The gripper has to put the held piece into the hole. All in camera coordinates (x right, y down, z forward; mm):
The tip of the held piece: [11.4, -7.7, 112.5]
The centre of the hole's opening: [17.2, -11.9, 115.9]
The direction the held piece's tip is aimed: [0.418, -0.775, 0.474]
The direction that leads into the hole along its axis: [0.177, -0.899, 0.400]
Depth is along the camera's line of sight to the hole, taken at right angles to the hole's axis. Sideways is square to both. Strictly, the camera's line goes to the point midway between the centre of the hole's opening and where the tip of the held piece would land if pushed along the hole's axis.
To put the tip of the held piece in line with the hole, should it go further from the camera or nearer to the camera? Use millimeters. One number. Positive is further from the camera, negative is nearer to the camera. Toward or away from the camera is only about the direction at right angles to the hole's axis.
1.6
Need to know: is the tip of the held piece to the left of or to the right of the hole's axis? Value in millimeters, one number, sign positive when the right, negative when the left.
-4.8
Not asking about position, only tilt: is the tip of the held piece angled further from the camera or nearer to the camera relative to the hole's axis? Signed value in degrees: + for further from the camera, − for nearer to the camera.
7.6
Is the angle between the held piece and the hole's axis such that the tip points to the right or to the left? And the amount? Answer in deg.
right, 14.3°
